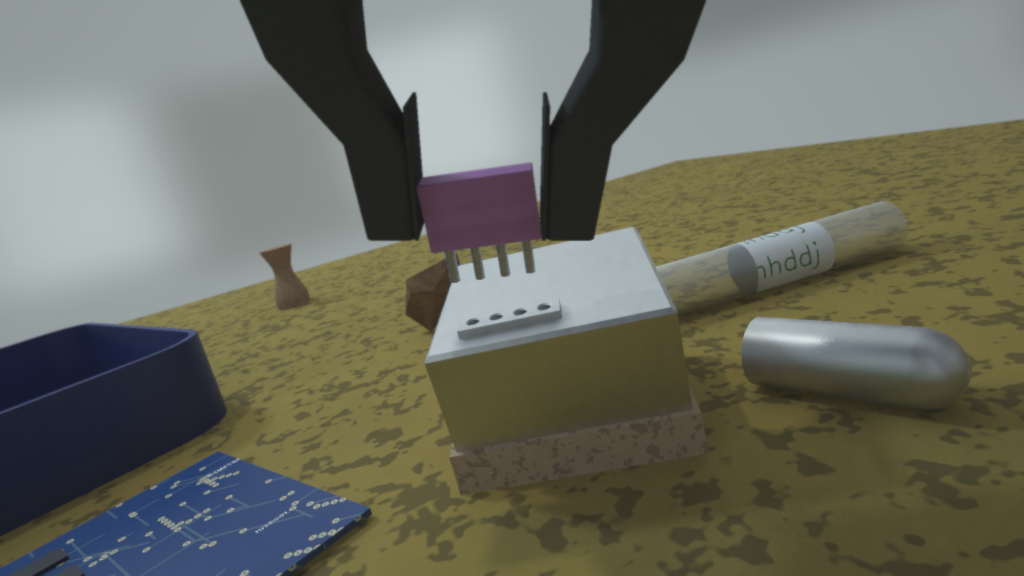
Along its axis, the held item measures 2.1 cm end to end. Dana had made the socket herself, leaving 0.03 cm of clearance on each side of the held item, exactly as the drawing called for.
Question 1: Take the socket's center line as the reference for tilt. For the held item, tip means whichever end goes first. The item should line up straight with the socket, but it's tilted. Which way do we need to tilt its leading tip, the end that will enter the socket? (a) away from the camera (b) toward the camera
b

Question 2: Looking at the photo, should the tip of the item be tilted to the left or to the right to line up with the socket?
To the right.

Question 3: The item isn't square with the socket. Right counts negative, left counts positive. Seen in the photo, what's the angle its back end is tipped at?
-6°

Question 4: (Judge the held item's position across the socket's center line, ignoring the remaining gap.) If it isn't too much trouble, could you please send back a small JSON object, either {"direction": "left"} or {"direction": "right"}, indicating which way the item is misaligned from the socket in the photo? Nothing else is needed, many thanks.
{"direction": "left"}
